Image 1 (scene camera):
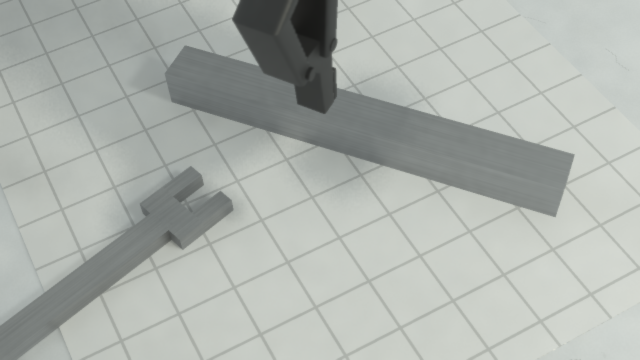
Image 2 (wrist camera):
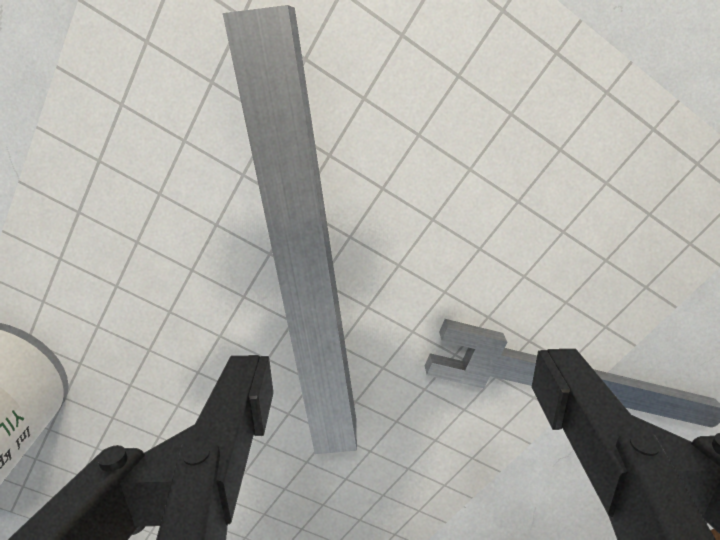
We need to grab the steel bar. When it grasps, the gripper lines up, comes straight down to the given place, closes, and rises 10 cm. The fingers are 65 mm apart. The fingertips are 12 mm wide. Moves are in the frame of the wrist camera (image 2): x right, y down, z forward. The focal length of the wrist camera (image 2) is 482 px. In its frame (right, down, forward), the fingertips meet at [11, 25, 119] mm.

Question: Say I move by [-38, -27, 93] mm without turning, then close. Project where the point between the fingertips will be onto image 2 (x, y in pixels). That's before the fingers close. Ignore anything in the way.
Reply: [297, 266]

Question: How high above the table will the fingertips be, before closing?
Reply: 12 mm

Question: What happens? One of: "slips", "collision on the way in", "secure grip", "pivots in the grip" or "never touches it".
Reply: secure grip
